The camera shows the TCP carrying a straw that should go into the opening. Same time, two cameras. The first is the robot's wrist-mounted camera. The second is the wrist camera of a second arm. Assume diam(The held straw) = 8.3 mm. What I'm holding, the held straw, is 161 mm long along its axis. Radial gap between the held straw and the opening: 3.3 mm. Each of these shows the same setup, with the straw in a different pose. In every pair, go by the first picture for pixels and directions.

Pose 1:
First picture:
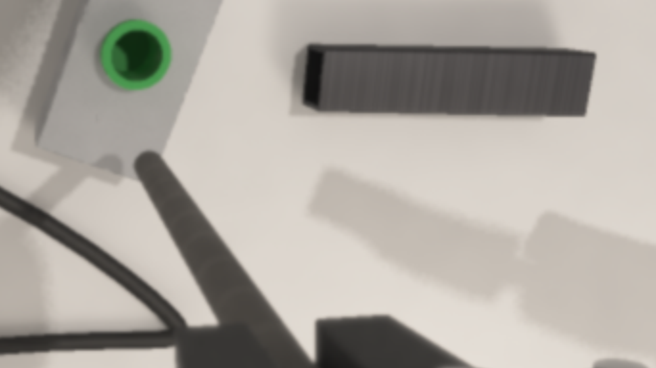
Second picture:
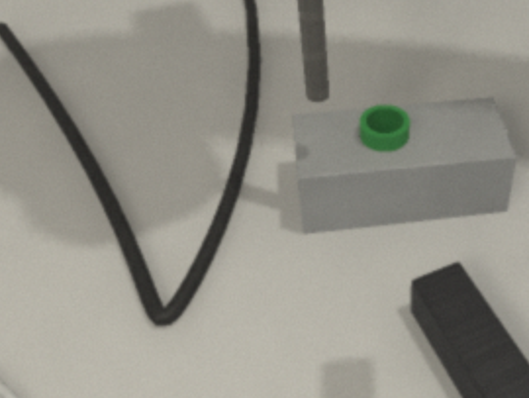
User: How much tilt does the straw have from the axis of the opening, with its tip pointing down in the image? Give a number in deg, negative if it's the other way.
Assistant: 0
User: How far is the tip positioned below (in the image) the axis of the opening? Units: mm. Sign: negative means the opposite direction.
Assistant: 27.5
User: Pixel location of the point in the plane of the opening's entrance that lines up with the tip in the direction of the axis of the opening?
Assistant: (138, 149)
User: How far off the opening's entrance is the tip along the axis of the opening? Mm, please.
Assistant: 24.1 mm

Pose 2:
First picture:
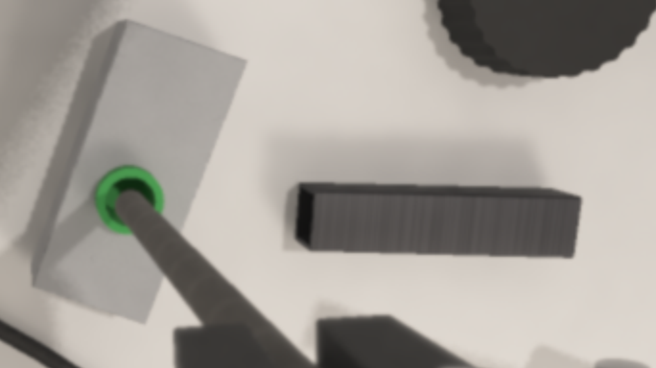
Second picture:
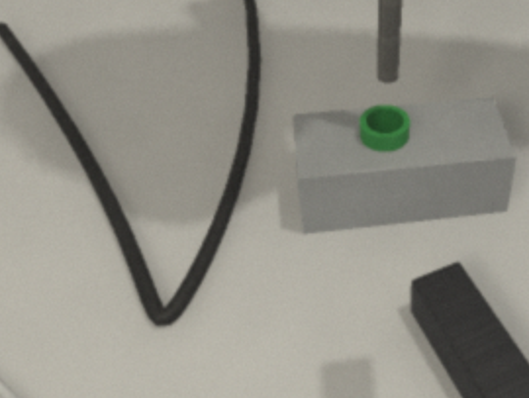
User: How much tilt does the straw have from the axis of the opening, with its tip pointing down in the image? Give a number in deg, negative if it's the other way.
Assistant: 1
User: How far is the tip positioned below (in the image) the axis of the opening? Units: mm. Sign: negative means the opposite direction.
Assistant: -2.3
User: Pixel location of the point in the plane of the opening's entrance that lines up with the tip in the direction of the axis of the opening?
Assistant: (123, 194)
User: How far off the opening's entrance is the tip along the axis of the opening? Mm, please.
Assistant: 19.8 mm

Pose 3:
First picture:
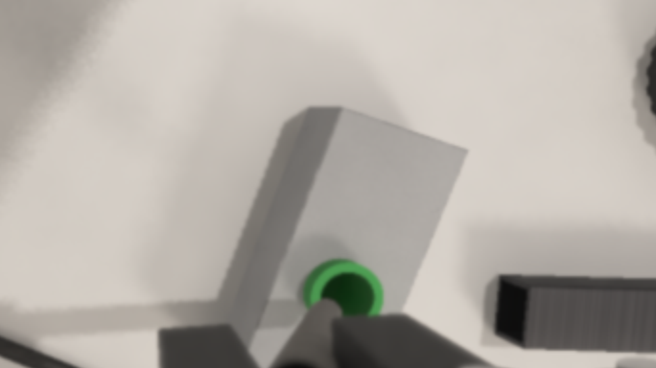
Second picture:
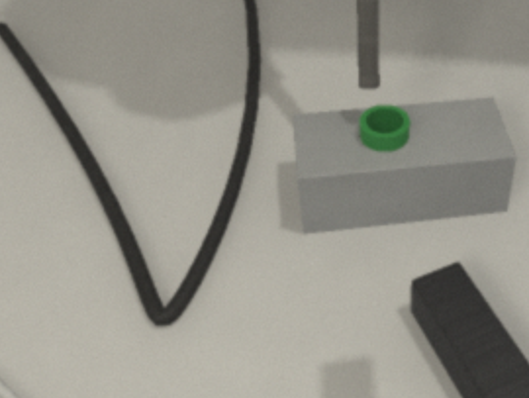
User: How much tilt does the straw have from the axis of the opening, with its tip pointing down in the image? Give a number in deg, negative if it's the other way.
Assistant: 9
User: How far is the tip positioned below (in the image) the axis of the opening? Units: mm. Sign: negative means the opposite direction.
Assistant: 2.2
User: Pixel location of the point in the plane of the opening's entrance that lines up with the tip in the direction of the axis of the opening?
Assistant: (312, 305)
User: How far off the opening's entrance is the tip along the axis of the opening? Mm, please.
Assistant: 11.5 mm
